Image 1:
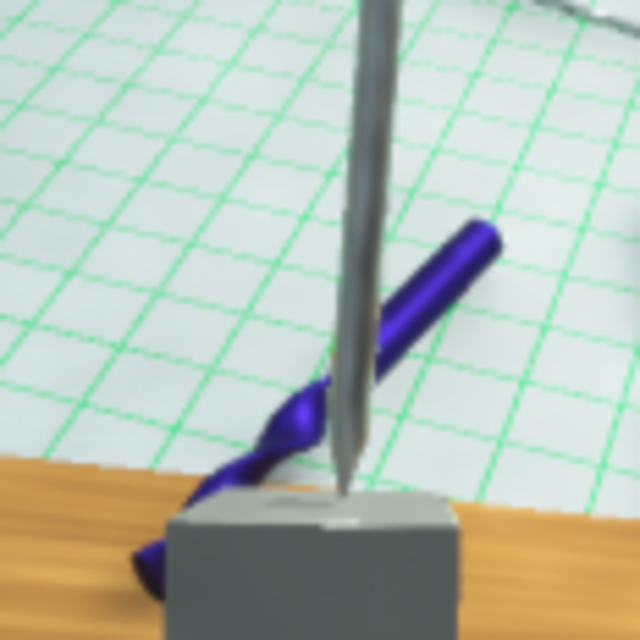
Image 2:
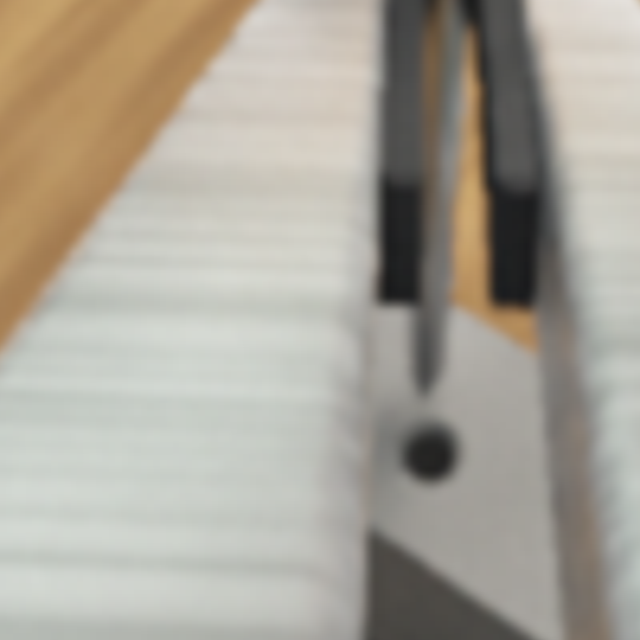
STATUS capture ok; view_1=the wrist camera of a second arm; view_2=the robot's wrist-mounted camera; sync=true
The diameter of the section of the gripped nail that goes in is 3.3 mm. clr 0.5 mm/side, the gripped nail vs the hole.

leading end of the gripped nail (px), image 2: [423, 396]
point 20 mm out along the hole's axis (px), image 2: [426, 324]
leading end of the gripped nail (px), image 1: [343, 498]
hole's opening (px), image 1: [295, 502]
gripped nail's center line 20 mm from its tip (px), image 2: [432, 255]
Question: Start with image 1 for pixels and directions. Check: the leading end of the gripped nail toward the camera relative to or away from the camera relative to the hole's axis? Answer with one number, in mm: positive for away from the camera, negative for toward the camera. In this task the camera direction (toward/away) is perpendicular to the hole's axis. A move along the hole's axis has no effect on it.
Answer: 2.7
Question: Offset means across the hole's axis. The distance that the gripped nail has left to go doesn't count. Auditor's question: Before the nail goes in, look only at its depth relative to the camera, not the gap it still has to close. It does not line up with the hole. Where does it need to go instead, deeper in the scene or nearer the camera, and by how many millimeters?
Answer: Nearer the camera, 2.7 mm
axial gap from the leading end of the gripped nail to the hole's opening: 0.2 mm
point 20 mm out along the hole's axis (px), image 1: [299, 232]
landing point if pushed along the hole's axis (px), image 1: [342, 501]
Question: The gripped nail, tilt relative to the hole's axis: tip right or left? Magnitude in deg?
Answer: left, 3°
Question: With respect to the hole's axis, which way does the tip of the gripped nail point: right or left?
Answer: left
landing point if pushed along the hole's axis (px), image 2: [423, 397]
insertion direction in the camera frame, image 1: [-0.01, 1.00, 0.07]
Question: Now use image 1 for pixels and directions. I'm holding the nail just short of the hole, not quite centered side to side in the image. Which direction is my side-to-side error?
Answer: Rightward.
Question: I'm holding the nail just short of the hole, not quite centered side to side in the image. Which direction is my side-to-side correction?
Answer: Leftward.
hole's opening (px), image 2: [429, 452]
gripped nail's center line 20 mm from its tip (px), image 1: [363, 233]
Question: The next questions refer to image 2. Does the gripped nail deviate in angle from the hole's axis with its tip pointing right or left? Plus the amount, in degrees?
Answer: left, 3°
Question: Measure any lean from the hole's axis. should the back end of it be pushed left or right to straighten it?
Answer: left
